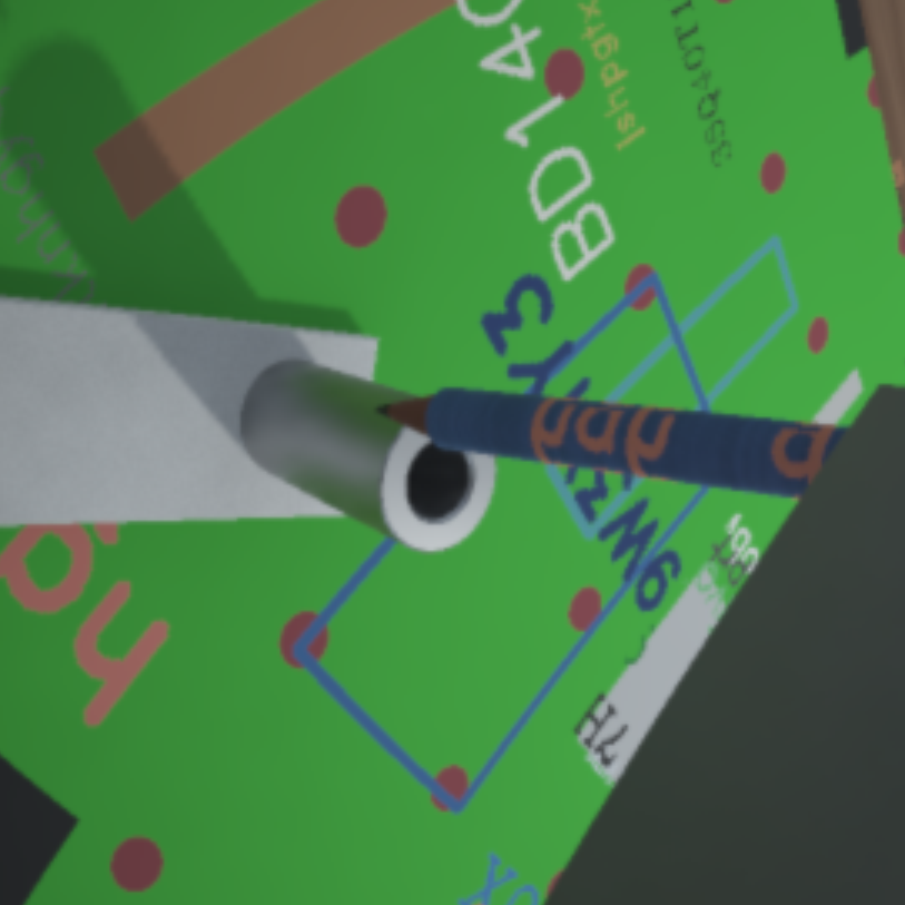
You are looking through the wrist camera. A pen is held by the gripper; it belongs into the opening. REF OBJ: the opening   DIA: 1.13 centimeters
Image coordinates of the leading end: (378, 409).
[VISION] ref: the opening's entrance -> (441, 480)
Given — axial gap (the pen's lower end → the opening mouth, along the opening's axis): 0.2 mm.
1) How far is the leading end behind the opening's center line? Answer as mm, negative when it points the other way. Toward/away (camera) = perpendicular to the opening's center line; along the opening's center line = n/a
-14.6

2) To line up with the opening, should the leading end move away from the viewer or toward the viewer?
away

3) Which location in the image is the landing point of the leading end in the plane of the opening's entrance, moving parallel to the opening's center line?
(377, 409)

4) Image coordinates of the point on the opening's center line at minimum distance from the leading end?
(441, 481)

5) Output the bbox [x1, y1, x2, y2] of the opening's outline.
[408, 441, 471, 519]

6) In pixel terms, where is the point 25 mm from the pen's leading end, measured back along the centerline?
(506, 424)

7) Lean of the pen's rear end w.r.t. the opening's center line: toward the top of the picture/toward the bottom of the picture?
up

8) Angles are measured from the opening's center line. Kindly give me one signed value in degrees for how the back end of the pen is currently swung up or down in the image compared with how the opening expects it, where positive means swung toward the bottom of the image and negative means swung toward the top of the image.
-8°

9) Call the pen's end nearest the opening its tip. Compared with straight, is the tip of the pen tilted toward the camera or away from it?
The tip is tilted 6° toward the camera.

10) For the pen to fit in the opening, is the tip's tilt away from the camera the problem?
No
